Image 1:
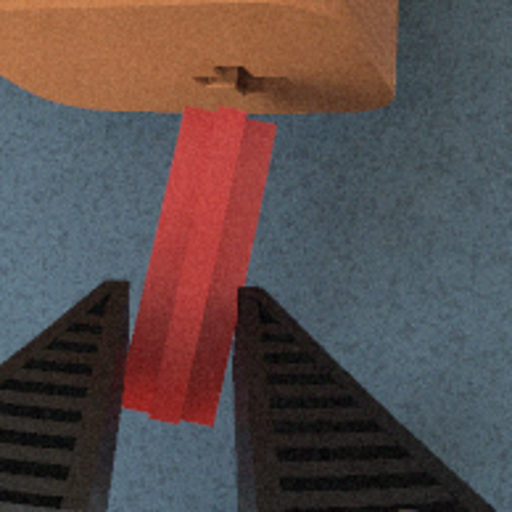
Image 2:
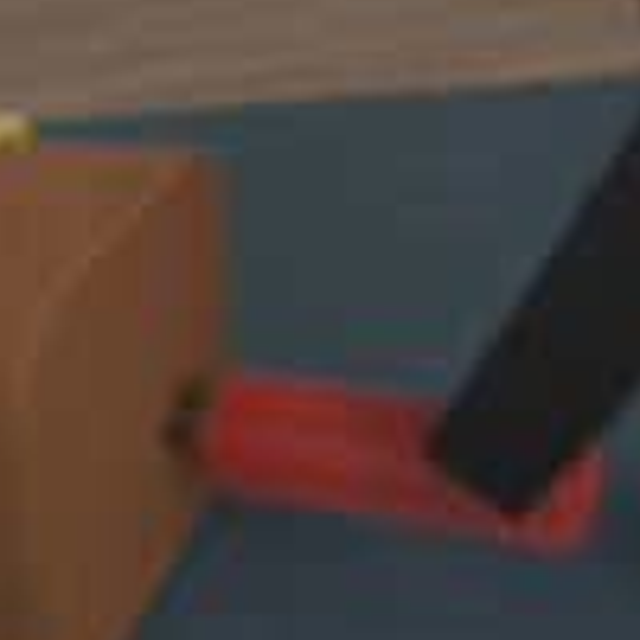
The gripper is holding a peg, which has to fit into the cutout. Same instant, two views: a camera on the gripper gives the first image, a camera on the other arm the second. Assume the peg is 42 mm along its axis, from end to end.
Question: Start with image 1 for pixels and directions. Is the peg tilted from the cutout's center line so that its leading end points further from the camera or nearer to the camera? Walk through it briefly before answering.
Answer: If it were straight, the peg would be seen about 76° from end-on
It's seen about 78° from end-on
Its tail end leans 78 - 76 = 2° further from the camera, so its leading end points nearer to the camera
=> nearer

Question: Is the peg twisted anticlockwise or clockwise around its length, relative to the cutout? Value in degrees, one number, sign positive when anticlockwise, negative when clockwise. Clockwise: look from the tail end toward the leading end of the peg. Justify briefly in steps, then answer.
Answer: Across its leading end, its midline runs from [185, 108] to [275, 127]
Matched to the cutout, that would run from [189, 113] to [273, 122]
So it's rolled about 24° clockwise
=> -24

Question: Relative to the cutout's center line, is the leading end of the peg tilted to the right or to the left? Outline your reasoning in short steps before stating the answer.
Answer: Leading end at [230, 117]
30 mm back along its center line: [184, 330]
If it were straight, that would be at [203, 333]
The difference has a component of 19.9 px to the left
At about 7.66 px/mm, that's 19.9 / 7.66 = 2.6 mm
Its tail end leans asin(2.6 / 30) = 5° that way, so its leading end points to the right
=> right
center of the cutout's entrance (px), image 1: [244, 82]
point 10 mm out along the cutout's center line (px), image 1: [236, 151]
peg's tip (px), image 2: [220, 427]
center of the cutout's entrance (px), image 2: [179, 419]
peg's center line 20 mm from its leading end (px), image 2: [391, 455]
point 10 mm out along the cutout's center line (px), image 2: [264, 428]
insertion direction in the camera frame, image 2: [-0.95, -0.08, 0.29]
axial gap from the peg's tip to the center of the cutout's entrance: 5.2 mm
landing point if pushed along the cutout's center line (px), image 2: [176, 422]
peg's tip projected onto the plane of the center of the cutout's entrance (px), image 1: [234, 82]

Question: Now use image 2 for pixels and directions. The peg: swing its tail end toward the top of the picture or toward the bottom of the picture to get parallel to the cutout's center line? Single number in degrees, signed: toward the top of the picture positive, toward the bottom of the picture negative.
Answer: 3

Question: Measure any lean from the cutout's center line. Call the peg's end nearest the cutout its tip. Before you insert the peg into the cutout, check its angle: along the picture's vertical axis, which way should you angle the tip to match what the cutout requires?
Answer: Down

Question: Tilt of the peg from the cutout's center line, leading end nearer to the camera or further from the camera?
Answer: further

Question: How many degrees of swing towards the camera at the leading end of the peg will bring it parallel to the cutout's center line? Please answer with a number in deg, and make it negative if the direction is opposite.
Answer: 5
